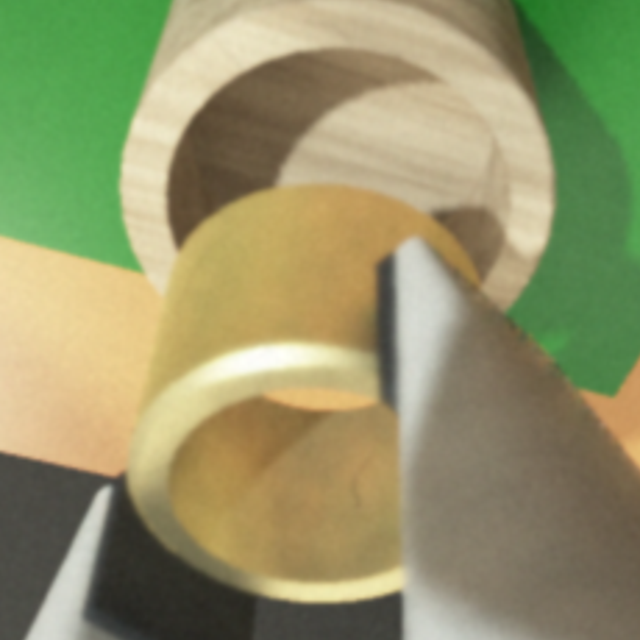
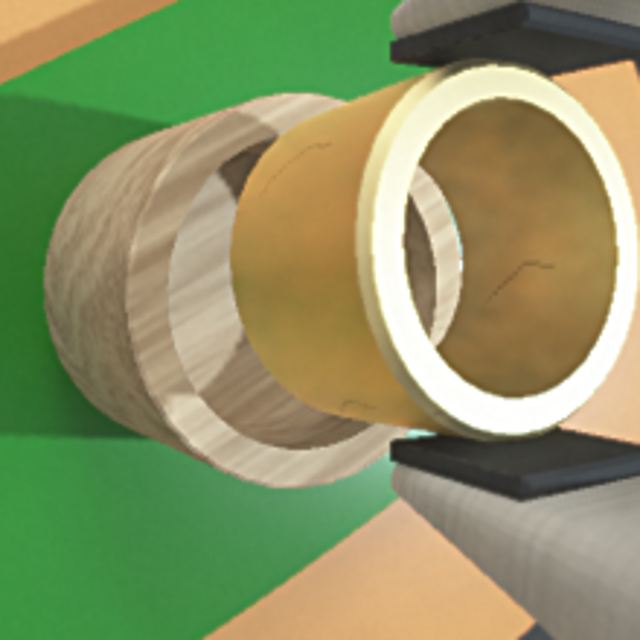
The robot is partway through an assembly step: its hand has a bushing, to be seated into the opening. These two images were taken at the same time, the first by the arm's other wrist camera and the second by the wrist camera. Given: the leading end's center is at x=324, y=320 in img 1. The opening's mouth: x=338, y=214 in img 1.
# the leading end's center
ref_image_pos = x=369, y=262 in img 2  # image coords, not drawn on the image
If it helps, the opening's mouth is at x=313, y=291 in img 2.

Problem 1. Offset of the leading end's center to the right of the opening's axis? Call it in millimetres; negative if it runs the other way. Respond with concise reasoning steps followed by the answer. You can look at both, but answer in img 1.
Leading end at x=324, y=320, opening at x=338, y=214
Gap along the axis ≈ 13.3 mm
Pushed straight in, it lands at x=328, y=243
Its miss has a component of 9.3 px to the left
Scale that way ≈ 9.73 px/mm
Offset = 9.3 / 9.73 = 1.0 mm
So: -1.0

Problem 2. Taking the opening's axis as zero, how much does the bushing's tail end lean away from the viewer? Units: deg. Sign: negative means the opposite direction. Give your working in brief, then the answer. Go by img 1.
Leading end at x=324, y=320
20 mm back along its center line: x=314, y=475
If it were straight, that would be at x=318, y=467
The difference has a component of 8.9 px away from the viewer
At about 8.76 px/mm, that's 8.9 / 8.76 = 1.0 mm
Its tail end leans asin(1.0 / 20) = 3° that way, so its leading end points toward the viewer
So: 3

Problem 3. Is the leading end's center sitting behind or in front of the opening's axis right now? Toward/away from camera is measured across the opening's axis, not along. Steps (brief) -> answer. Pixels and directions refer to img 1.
Img 1: leading end at x=324, y=320, opening at x=338, y=214
Img 2: leading end at x=369, y=262, opening at x=313, y=291
Let g be the gap along the axis, d the offset away from img 1's camera, and s the offset to the right in img 1
s ≈ -1.0 mm
In img 1 it looks 9.9 mm out along the axis: 0.52 g + 0.86 d + 0.01 s = 9.9
In img 2 it looks 5.3 mm out along the axis: 0.52 g - 0.62 d - 0.59 s = 5.3
Solving: g = 13.2 mm, d = 3.5 mm
So: Behind
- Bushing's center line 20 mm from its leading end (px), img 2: x=503, y=249
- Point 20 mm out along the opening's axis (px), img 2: x=424, y=297
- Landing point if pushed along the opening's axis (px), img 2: x=300, y=262
